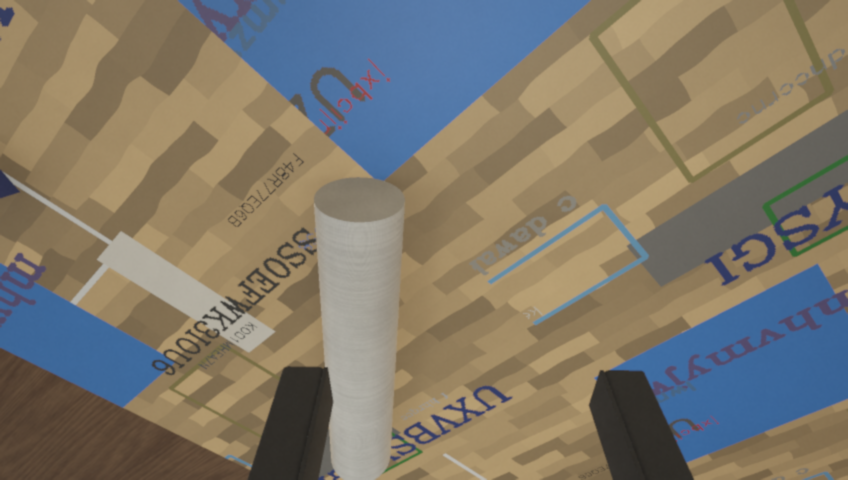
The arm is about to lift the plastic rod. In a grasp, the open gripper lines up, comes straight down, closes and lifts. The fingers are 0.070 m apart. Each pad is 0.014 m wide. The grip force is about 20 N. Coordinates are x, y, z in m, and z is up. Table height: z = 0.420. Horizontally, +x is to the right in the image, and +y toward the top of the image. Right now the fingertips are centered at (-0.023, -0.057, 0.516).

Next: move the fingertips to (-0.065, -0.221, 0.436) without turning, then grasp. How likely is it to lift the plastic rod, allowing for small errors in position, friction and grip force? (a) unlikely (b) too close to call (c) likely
c

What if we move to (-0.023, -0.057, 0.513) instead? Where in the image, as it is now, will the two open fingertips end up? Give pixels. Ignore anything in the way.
(335, 375) and (592, 378)

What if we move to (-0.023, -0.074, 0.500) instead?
(345, 380) and (568, 383)

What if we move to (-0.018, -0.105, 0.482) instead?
(373, 395) and (557, 398)

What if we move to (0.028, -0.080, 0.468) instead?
(495, 323) and (681, 326)

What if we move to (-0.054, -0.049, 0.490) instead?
(243, 298) and (474, 300)

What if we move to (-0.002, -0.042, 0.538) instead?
(405, 429) and (739, 433)
